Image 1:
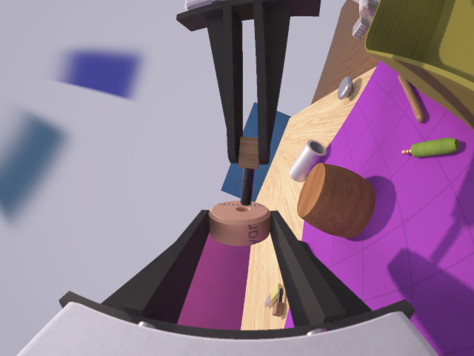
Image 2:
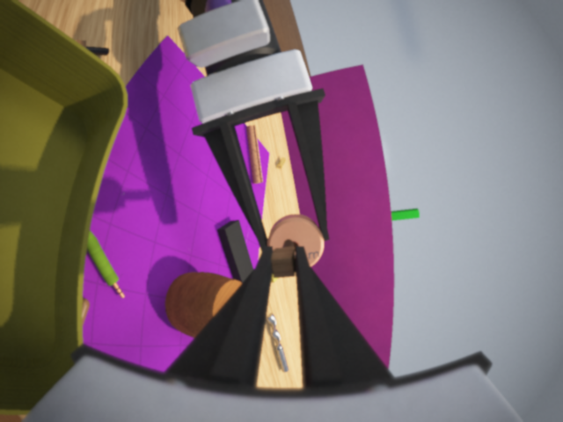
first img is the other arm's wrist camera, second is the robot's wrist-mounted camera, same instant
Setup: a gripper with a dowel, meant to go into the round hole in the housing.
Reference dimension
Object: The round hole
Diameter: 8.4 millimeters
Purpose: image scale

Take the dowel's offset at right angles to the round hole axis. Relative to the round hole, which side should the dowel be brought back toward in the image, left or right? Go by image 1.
Left
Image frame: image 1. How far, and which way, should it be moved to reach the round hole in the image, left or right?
1.8 mm left
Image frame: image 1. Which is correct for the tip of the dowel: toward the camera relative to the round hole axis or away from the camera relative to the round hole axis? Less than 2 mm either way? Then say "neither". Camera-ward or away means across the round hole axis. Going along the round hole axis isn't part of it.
Toward
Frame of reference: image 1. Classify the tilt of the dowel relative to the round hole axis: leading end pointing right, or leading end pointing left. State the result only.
Left
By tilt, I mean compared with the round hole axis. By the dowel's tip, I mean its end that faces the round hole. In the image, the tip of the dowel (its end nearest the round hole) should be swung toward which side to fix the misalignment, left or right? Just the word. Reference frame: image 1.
right
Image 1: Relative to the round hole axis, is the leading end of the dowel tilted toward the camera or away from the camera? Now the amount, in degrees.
Away, 1.2 deg
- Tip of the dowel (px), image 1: (245,204)
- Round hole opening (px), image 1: (242,208)
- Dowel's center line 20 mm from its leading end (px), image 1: (248,173)
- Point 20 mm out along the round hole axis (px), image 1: (242,179)
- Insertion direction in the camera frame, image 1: [0.01, 0.98, 0.20]
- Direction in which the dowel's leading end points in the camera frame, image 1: [-0.07, 0.97, 0.22]
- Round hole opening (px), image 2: (292,247)
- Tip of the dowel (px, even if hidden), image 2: (288,243)
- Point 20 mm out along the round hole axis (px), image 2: (293,257)
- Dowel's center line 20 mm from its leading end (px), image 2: (286,253)
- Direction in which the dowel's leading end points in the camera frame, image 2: [0.11, -0.18, 0.98]
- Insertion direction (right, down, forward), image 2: [0.03, -0.18, 0.98]
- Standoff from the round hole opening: 5.0 mm
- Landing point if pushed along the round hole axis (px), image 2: (288,241)
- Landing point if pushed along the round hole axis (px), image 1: (245,211)
